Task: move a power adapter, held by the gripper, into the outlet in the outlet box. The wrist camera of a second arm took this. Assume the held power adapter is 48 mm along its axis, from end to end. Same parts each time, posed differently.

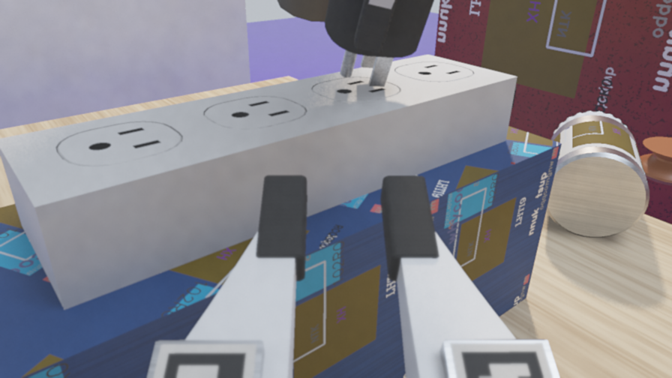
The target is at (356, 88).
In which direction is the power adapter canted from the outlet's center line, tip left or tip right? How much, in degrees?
12 degrees left
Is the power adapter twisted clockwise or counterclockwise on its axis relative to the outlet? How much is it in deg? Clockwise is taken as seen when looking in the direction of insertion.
25 degrees clockwise
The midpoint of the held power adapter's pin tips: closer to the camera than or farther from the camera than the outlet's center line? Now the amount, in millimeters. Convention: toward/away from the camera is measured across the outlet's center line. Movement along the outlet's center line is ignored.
6 mm farther
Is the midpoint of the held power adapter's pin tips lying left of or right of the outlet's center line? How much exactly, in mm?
1 mm right
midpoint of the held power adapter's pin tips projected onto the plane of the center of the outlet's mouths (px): (359, 84)

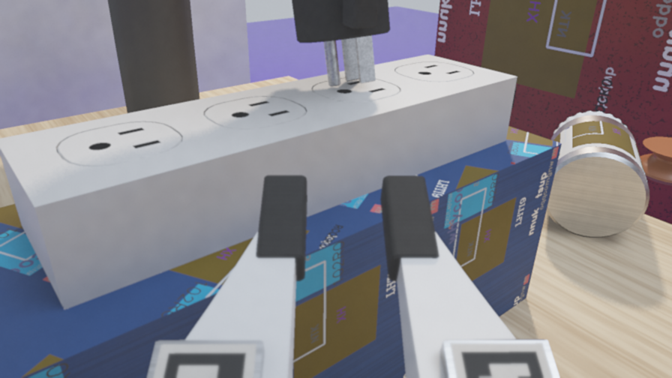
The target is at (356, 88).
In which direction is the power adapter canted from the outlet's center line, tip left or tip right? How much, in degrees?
8 degrees right
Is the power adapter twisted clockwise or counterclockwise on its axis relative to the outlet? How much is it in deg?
15 degrees clockwise
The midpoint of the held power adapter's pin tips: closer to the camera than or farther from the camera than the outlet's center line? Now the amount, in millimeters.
3 mm farther
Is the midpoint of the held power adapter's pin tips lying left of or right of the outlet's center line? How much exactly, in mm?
3 mm left
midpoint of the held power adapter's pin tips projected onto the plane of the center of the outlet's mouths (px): (348, 86)

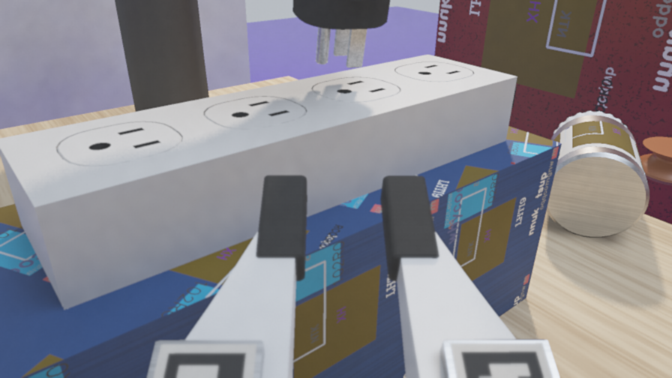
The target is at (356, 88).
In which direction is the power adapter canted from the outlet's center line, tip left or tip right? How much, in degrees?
5 degrees left
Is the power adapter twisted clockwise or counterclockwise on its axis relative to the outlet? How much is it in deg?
16 degrees clockwise
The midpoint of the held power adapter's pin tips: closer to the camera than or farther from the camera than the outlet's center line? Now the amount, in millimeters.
8 mm farther
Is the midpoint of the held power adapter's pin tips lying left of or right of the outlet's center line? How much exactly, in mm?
8 mm left
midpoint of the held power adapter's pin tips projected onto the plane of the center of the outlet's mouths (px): (335, 82)

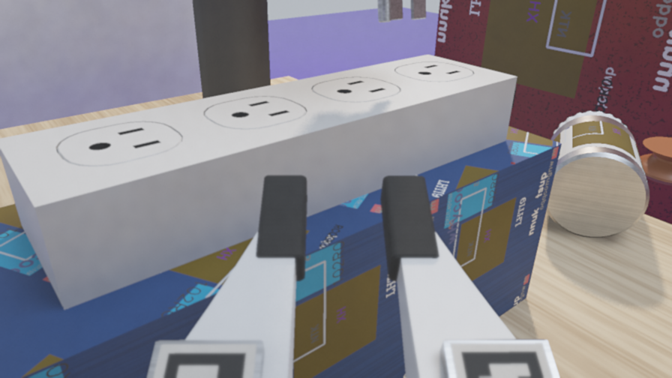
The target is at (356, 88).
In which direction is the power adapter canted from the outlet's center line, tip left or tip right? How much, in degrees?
6 degrees right
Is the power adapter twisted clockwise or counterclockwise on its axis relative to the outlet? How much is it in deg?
3 degrees clockwise
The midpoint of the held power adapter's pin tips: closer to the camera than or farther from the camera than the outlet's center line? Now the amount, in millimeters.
7 mm farther
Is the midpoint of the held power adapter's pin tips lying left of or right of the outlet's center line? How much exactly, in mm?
14 mm right
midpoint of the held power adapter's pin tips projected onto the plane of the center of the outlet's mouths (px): (392, 84)

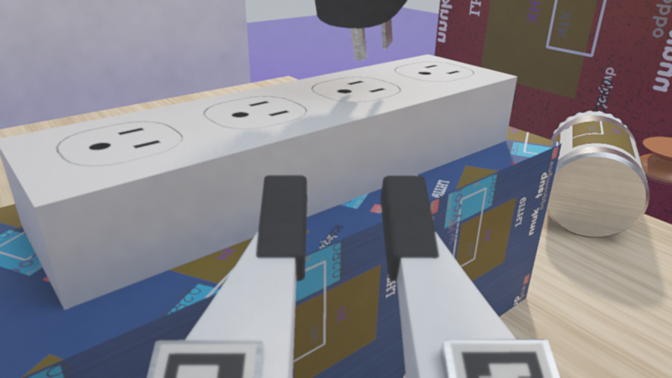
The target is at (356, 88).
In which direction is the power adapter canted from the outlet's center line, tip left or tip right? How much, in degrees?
7 degrees right
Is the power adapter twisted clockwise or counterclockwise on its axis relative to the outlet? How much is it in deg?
24 degrees counterclockwise
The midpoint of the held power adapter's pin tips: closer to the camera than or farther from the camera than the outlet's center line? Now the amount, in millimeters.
4 mm farther
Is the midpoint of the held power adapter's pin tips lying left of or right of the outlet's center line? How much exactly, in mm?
4 mm right
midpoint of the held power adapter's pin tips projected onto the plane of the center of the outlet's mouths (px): (365, 86)
